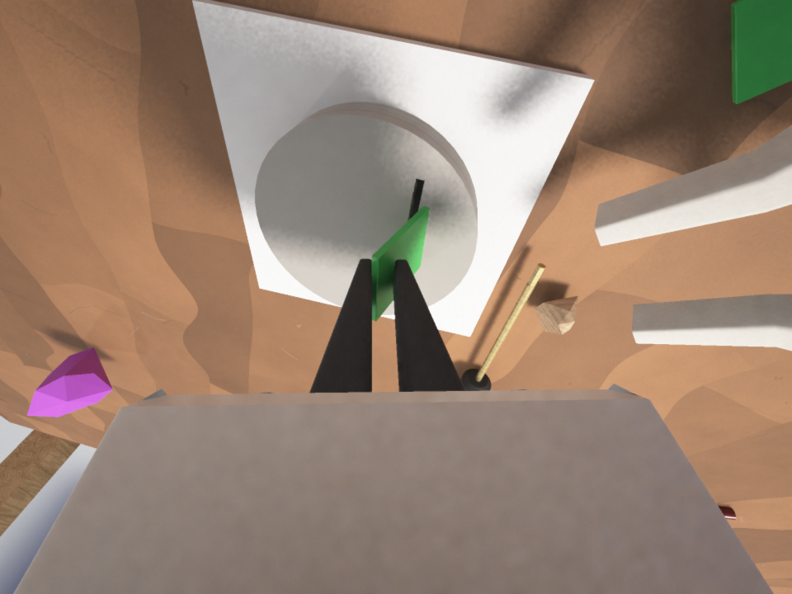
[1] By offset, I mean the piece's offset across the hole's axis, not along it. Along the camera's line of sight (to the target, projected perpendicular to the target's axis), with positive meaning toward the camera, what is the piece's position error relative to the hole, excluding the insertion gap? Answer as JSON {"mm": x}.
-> {"mm": -6.8}
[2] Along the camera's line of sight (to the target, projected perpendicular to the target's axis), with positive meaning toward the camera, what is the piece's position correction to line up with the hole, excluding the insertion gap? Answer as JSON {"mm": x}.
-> {"mm": 6.8}
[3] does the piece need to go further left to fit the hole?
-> yes
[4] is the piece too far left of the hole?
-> no
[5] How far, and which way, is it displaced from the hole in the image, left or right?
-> 4.9 mm right
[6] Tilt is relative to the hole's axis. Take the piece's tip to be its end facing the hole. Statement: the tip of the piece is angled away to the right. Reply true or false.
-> true
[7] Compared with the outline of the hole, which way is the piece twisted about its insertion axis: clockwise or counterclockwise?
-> It's twisted counterclockwise.
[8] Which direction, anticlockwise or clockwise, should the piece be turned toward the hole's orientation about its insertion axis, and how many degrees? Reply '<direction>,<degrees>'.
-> clockwise,4
